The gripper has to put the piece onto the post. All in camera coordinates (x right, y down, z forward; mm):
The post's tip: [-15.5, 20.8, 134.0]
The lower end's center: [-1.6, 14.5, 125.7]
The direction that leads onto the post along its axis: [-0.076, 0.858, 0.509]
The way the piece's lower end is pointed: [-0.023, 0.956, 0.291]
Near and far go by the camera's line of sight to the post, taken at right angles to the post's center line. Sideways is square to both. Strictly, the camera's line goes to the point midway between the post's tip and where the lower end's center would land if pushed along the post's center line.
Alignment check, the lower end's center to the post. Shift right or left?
left
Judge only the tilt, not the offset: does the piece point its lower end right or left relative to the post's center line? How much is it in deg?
3 degrees right
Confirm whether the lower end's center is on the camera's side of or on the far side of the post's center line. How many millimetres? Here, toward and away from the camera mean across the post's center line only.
4 mm to the camera's side
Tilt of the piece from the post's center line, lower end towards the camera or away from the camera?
towards
